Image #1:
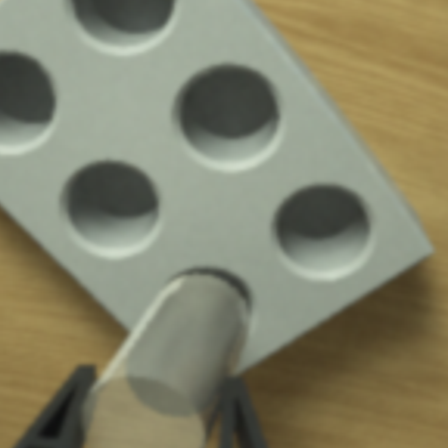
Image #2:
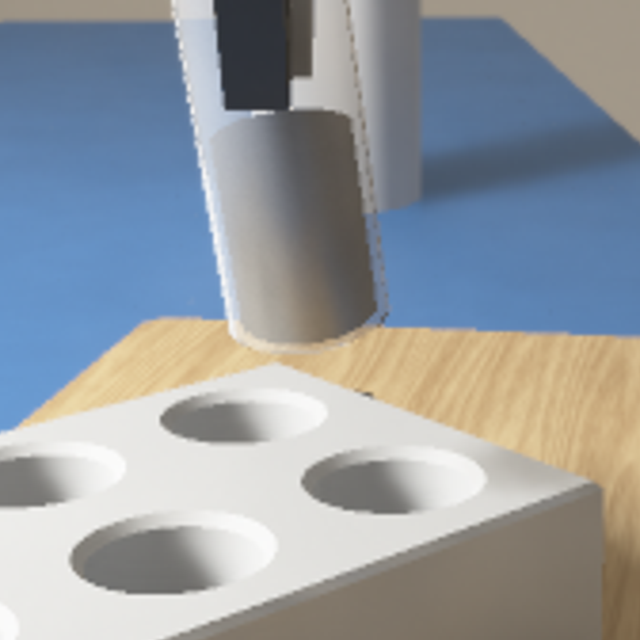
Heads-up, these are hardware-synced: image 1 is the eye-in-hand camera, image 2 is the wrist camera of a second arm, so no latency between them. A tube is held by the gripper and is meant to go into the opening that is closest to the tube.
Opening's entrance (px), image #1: (207, 311)
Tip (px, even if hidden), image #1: (202, 318)
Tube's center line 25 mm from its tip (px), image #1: (181, 357)
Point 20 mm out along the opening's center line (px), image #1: (203, 343)
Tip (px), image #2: (310, 322)
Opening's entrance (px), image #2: (393, 478)
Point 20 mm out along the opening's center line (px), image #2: (392, 370)
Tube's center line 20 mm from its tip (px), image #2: (294, 214)
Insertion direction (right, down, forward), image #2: [0.00, 0.96, 0.26]
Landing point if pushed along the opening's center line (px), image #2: (314, 479)
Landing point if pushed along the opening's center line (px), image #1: (208, 273)
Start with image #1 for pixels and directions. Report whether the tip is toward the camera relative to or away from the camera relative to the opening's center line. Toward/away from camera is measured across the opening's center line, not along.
Toward
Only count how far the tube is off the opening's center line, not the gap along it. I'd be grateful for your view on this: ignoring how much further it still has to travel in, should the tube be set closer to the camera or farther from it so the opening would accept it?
farther
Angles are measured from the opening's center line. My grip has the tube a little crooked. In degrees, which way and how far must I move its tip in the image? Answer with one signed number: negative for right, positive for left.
9.0°
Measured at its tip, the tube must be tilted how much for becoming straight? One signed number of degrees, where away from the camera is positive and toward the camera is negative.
-5.3°
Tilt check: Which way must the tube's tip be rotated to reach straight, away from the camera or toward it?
The tip must be rotated 5.3° toward the camera.
